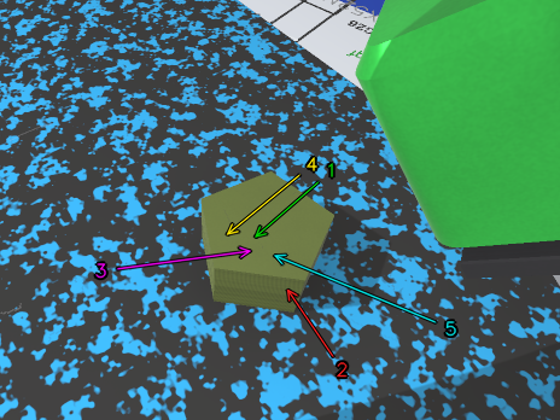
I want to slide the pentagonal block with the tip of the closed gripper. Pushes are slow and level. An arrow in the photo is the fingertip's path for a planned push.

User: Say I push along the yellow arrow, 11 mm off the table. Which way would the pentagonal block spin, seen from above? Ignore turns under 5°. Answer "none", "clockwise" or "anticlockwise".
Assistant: anticlockwise
